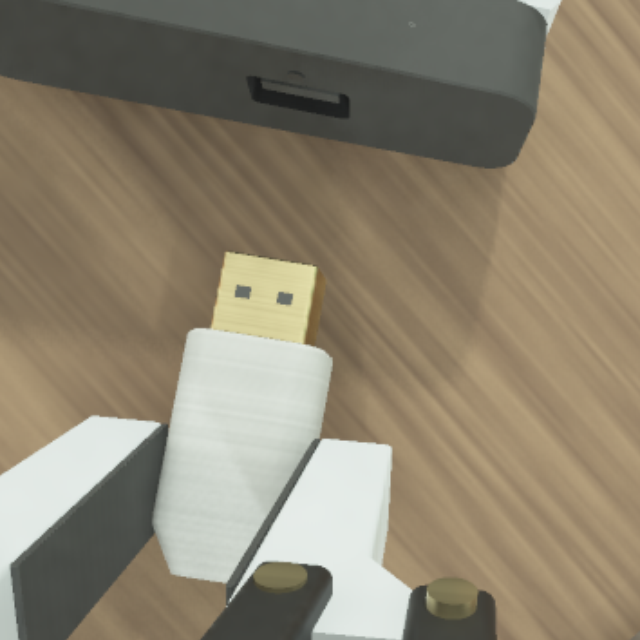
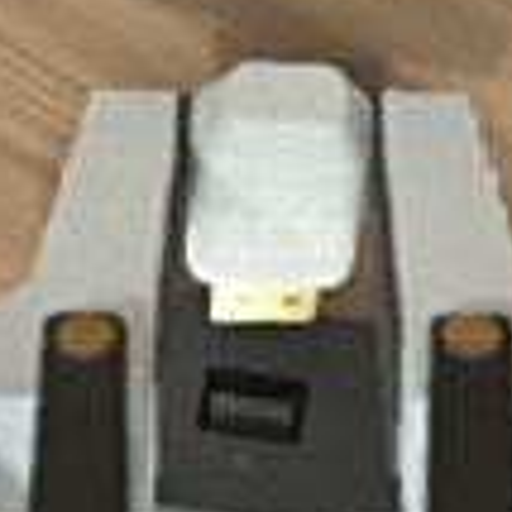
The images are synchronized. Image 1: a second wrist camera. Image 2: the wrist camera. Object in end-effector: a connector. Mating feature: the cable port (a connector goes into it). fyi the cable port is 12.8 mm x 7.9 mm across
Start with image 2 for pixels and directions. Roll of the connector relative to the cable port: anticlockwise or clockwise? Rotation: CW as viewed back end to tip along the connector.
anticlockwise
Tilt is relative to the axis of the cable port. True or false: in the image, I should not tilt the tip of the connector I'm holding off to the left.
True
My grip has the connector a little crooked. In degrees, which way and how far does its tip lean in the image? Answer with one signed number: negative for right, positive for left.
2°
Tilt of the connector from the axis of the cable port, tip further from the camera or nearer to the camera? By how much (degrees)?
0°
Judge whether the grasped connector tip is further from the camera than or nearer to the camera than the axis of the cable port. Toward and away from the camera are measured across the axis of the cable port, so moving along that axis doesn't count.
further
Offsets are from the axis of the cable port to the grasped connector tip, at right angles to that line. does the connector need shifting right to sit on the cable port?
no
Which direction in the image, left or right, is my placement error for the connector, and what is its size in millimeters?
Right, 1 mm
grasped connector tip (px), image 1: (277, 265)
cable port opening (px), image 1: (299, 98)
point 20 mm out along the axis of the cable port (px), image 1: (277, 248)
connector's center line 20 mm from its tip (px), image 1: (249, 413)
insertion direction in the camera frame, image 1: [0.12, -0.99, 0.09]
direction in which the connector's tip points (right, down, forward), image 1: [0.15, -0.98, 0.09]
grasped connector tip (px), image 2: (263, 288)
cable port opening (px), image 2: (252, 405)
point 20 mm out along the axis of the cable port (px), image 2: (255, 331)
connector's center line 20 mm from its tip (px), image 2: (274, 202)
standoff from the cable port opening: 21 mm
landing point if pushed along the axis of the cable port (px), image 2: (259, 368)
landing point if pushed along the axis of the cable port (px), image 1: (300, 112)
